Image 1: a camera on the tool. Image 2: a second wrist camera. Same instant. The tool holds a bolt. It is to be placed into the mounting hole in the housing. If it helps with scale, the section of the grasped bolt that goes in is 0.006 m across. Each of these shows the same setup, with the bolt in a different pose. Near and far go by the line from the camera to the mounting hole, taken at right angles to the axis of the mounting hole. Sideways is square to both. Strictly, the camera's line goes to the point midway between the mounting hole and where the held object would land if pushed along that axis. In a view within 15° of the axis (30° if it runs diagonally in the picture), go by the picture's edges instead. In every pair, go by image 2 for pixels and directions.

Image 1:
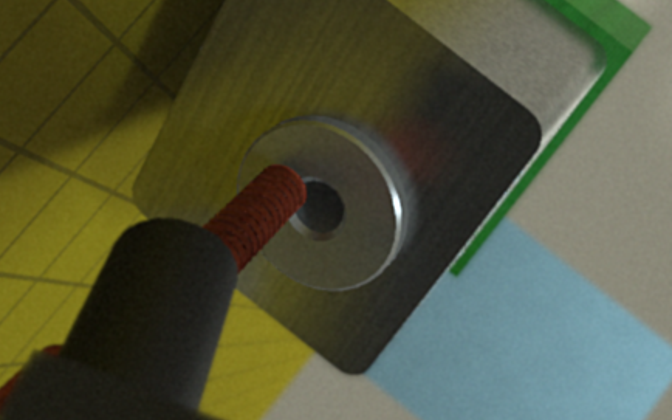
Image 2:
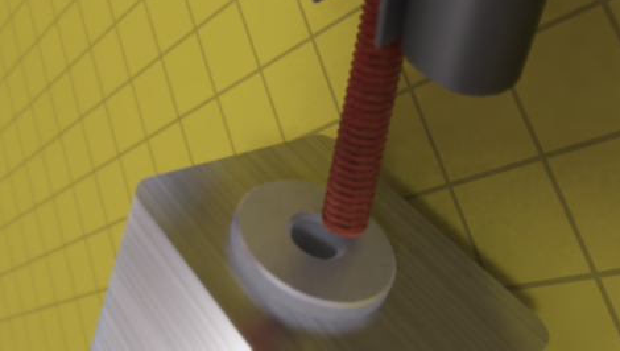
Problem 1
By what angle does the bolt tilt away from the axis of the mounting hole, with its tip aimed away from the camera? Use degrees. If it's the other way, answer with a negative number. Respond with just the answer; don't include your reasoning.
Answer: -1
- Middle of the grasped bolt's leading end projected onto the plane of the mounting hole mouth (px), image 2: x=341, y=226
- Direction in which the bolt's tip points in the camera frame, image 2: [-0.14, 0.93, 0.33]

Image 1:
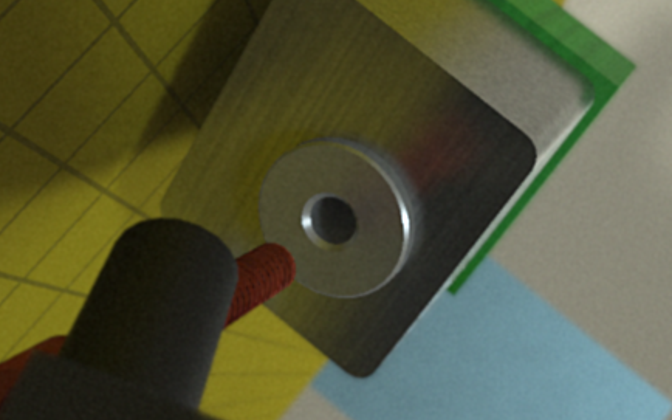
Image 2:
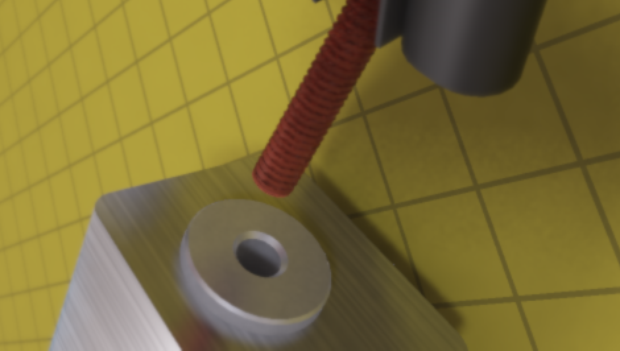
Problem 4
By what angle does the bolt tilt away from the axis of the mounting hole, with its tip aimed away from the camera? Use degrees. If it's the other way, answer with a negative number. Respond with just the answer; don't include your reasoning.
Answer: 0
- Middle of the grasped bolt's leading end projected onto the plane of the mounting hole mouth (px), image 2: x=249, y=230
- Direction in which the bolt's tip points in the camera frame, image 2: [-0.42, 0.81, 0.41]

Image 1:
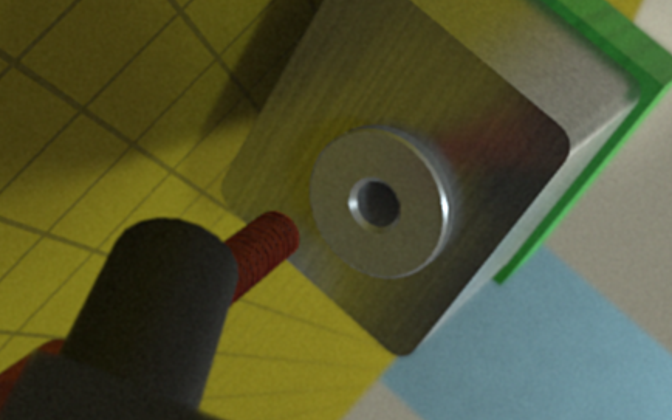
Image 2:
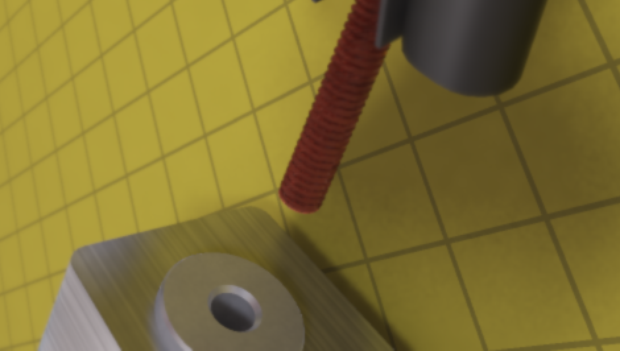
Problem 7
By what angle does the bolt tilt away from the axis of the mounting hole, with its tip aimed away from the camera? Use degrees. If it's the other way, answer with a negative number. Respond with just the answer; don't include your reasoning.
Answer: 5
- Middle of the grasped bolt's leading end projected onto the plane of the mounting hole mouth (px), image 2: x=250, y=296
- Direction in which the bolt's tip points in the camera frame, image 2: [-0.31, 0.87, 0.39]

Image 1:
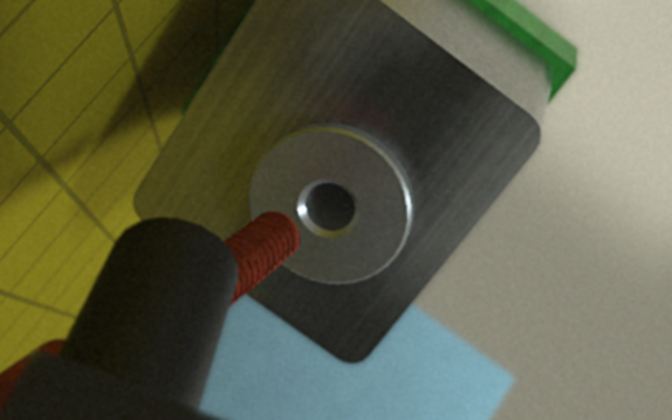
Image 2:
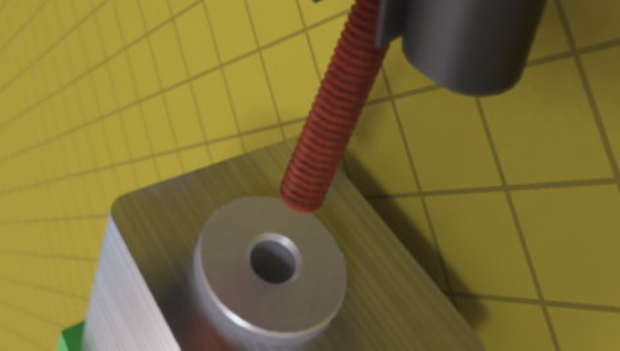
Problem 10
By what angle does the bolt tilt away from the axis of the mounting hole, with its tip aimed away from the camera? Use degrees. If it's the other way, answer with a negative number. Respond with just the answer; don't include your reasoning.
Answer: -11
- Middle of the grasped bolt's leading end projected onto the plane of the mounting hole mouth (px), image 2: x=280, y=235
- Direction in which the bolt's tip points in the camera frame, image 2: [-0.31, 0.87, 0.39]

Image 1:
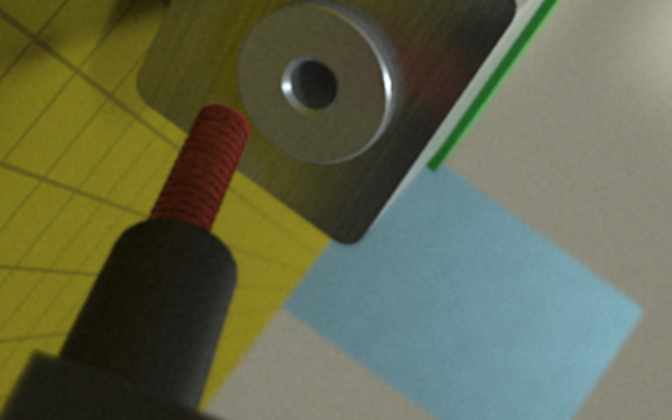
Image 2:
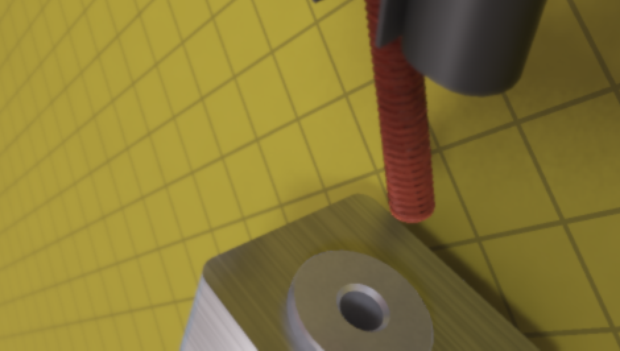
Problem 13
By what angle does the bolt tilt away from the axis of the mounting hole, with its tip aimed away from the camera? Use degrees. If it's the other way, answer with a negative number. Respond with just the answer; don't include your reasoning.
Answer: 12
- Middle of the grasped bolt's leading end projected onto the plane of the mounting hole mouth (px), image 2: x=370, y=295
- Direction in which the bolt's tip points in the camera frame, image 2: [0.17, 0.88, 0.45]

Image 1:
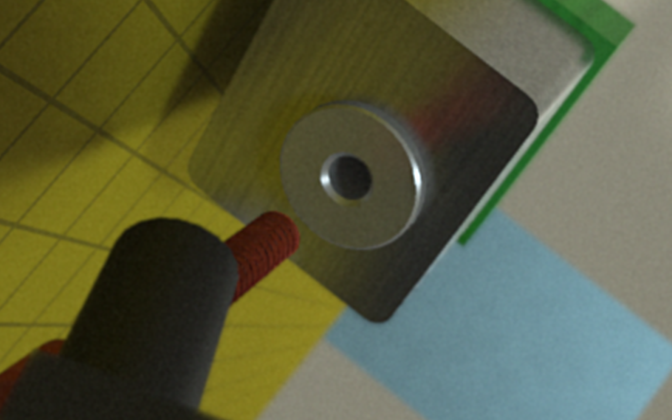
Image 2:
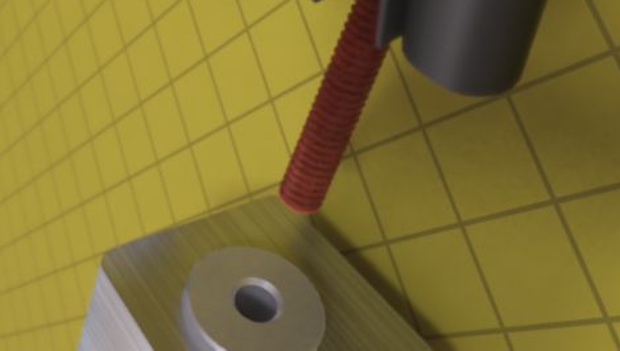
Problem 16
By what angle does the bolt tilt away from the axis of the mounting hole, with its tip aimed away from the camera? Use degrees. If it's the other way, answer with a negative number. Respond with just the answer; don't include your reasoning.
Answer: 0
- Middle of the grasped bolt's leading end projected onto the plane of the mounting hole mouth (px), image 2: x=257, y=299
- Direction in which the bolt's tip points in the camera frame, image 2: [-0.31, 0.87, 0.39]
